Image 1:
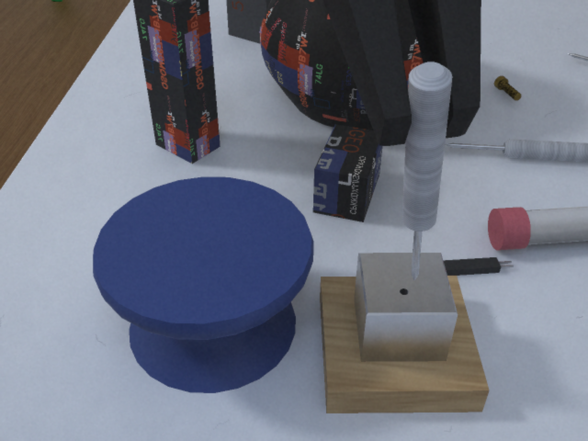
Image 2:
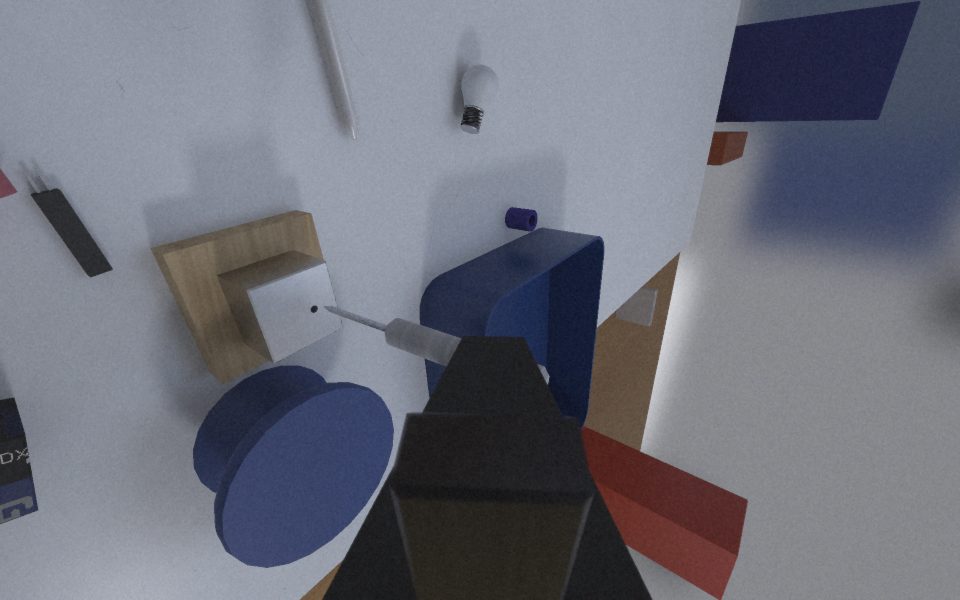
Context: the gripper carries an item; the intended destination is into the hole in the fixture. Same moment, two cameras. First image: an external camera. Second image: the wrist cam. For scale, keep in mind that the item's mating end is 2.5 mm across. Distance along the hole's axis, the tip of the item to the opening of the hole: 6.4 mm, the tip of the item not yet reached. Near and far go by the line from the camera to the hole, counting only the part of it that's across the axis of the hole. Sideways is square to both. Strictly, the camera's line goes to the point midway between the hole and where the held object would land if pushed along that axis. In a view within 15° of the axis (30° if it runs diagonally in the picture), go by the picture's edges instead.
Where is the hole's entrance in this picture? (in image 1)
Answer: [404, 291]
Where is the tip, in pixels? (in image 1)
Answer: [414, 280]
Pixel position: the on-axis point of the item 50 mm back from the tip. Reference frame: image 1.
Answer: [422, 177]
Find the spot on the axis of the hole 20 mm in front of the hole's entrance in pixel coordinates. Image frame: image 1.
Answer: [411, 248]
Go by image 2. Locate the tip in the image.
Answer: [323, 306]
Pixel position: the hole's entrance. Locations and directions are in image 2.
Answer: [314, 309]
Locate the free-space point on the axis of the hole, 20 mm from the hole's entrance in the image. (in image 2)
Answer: [345, 323]
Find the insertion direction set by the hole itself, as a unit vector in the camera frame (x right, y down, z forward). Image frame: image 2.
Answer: [-0.79, -0.24, 0.57]
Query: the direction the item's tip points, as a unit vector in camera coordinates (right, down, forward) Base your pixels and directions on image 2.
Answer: [-0.89, -0.25, 0.38]
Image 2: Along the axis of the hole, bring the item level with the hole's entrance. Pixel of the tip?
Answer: [314, 302]
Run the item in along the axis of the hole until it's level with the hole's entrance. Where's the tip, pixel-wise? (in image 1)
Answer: [411, 293]
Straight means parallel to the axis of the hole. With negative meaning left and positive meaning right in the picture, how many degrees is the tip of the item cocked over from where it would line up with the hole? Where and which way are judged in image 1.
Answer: 3°
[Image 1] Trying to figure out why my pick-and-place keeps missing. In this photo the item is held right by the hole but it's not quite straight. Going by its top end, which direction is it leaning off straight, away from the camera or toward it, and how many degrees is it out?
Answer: Toward the camera, 12°
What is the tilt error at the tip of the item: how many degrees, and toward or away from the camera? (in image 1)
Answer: 12° away from the camera
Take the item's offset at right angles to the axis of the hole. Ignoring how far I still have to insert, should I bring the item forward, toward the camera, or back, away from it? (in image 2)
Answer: I should bring it back.
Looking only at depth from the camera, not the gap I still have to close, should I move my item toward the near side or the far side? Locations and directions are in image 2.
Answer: Toward the far side.
